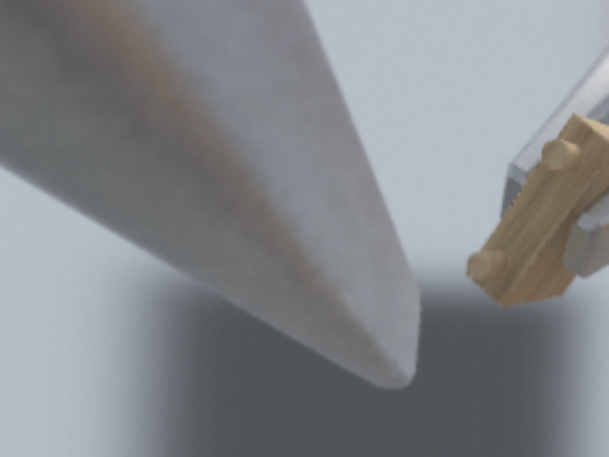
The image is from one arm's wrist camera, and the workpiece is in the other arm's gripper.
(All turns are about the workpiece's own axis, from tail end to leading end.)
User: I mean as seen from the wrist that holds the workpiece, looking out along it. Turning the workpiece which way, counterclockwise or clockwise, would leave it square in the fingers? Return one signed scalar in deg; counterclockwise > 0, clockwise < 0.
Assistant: -4
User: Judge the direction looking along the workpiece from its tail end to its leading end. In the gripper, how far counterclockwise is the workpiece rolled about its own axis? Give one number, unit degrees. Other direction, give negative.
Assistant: 4
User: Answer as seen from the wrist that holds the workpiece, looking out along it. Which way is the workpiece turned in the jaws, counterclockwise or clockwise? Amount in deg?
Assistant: Counterclockwise, 4 degrees
